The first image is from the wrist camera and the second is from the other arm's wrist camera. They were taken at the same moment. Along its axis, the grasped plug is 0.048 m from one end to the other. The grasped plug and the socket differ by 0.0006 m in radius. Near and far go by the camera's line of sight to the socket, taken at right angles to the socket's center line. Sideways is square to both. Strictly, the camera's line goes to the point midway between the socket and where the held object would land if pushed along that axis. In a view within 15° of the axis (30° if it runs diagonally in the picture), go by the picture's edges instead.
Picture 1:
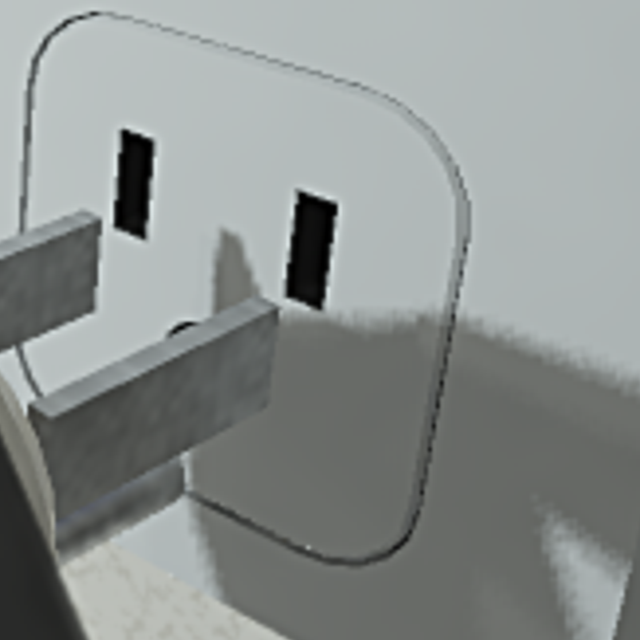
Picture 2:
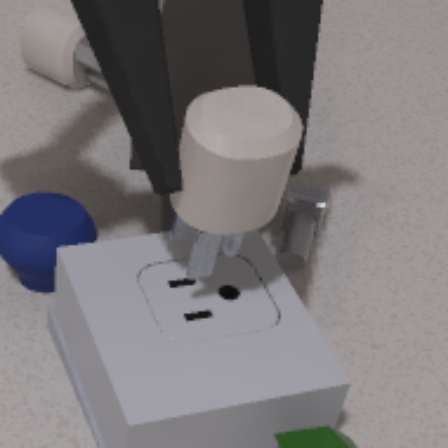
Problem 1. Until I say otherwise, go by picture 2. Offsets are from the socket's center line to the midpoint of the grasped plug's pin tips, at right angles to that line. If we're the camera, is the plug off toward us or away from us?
away from us
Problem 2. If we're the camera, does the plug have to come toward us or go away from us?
toward us
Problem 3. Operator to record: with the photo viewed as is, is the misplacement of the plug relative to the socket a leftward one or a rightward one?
Leftward
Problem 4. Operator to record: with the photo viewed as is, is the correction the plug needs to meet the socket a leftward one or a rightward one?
Rightward
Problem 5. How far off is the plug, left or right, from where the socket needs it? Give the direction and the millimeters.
2.0 mm left
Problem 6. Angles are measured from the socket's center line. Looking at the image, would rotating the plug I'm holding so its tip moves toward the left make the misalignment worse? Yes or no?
Yes
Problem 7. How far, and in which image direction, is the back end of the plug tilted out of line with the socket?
3° to the right
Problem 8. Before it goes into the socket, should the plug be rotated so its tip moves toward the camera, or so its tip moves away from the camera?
It should be rotated so its tip moves toward the camera.
